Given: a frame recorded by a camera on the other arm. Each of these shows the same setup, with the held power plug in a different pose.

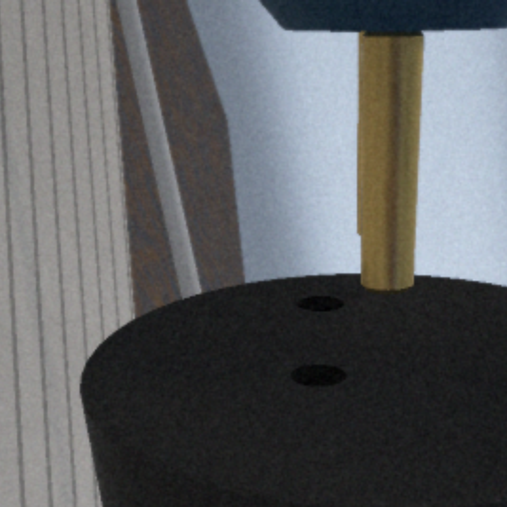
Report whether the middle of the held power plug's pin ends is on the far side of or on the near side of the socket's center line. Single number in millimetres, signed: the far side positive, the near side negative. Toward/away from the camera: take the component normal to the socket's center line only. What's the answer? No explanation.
2
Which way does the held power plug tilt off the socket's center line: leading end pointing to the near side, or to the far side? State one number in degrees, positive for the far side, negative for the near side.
-2
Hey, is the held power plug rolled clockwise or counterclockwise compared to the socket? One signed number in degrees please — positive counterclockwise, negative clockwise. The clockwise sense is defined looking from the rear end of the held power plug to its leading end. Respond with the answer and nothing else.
0
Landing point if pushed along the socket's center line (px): [380, 328]

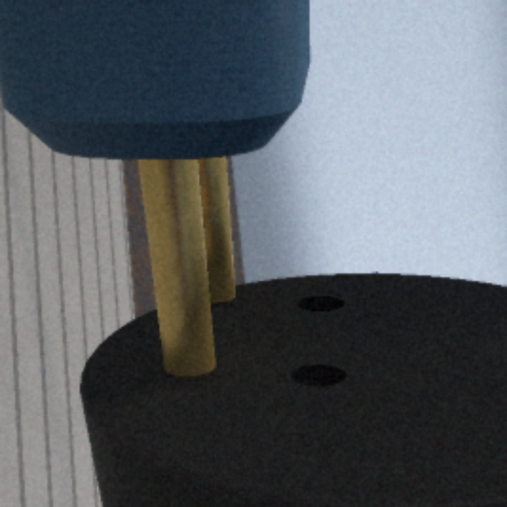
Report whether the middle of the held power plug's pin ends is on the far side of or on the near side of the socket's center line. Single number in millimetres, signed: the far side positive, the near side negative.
1
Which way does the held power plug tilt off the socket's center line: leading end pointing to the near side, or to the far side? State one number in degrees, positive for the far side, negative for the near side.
0
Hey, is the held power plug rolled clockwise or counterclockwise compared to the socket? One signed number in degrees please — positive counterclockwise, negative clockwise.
0
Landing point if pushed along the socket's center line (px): [204, 334]

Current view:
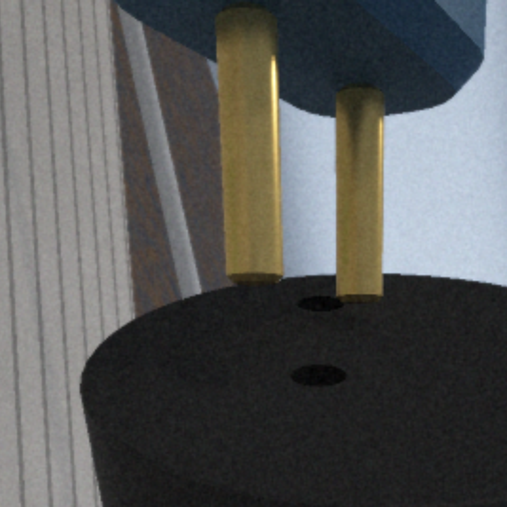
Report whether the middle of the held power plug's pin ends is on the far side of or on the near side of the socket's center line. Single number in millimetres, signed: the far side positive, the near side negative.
-5
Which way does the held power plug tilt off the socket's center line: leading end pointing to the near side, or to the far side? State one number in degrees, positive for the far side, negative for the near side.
-22
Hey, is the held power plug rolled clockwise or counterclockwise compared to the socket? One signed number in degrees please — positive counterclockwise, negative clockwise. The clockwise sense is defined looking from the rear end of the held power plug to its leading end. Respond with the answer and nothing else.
-26
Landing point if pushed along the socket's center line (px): [313, 355]

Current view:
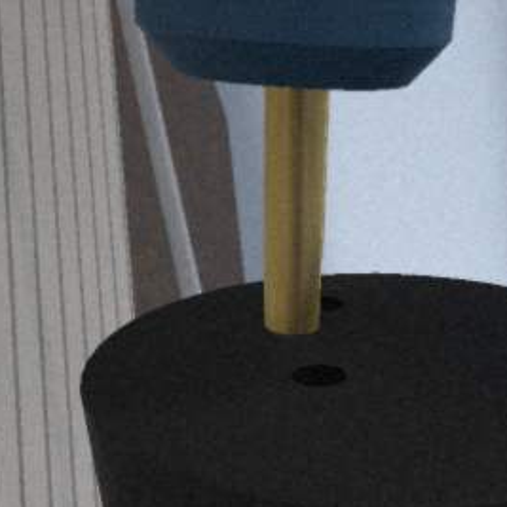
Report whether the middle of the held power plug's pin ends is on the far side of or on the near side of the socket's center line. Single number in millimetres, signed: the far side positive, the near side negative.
-2
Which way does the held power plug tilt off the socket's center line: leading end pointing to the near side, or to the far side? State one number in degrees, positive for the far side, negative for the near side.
0
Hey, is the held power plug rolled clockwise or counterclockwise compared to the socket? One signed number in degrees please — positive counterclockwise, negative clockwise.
-1
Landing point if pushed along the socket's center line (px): [297, 343]
